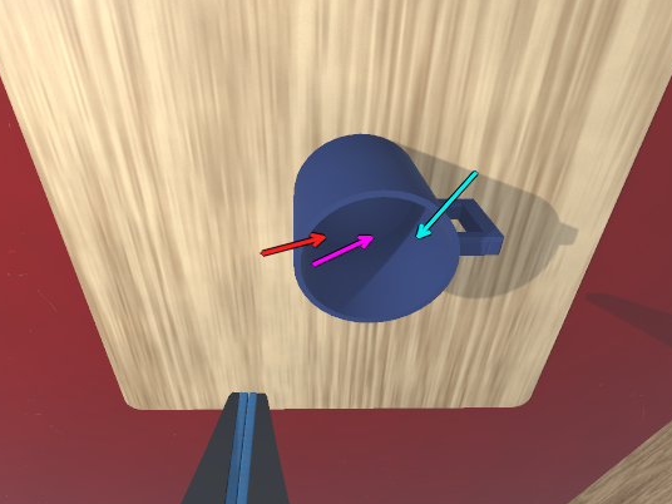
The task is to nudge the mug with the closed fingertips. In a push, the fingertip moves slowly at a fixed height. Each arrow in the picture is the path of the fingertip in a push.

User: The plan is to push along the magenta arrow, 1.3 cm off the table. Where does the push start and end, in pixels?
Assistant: From (314, 264) to (370, 238)

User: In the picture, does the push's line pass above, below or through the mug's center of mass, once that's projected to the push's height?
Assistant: Below it

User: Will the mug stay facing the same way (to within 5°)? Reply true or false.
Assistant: false
